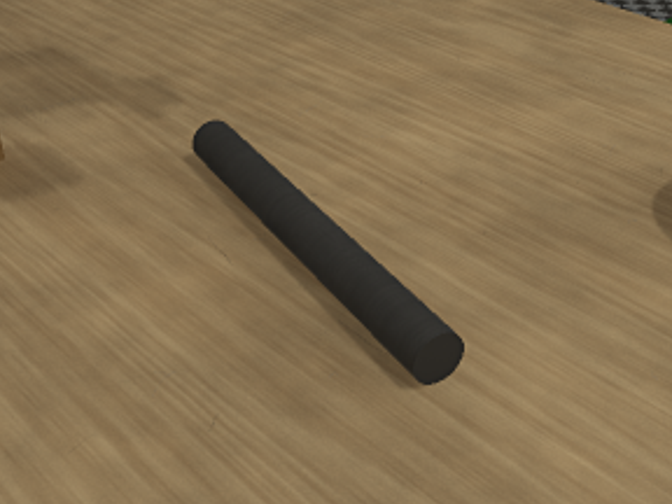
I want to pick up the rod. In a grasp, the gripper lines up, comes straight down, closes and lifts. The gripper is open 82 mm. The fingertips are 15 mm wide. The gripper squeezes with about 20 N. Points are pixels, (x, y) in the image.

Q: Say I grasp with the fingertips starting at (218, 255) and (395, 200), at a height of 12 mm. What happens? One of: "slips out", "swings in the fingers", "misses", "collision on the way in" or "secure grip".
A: secure grip
